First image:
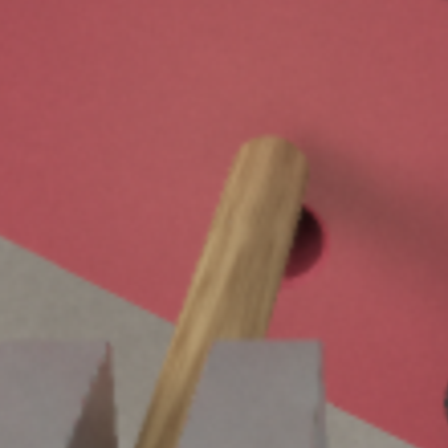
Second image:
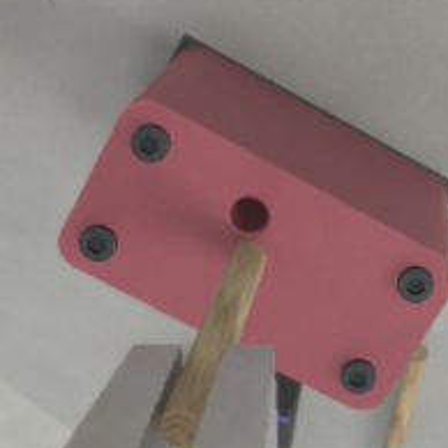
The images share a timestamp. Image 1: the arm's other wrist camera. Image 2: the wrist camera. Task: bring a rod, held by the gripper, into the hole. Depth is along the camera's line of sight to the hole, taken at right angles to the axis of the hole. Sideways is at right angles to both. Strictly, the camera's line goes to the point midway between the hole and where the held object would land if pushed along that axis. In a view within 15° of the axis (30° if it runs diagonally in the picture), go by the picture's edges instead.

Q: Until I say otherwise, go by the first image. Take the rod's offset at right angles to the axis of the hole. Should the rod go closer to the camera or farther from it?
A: Farther

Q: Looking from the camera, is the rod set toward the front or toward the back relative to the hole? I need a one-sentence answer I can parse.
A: It is set toward the front.

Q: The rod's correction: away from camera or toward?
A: Away from the camera.

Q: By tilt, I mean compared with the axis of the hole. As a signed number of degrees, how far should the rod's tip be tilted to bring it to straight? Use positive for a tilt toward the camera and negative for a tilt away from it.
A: -2°

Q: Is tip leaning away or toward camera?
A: toward

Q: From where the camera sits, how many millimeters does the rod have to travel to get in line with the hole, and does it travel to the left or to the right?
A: 2 mm, to the right

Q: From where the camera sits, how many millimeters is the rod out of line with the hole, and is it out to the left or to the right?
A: 2 mm, to the left
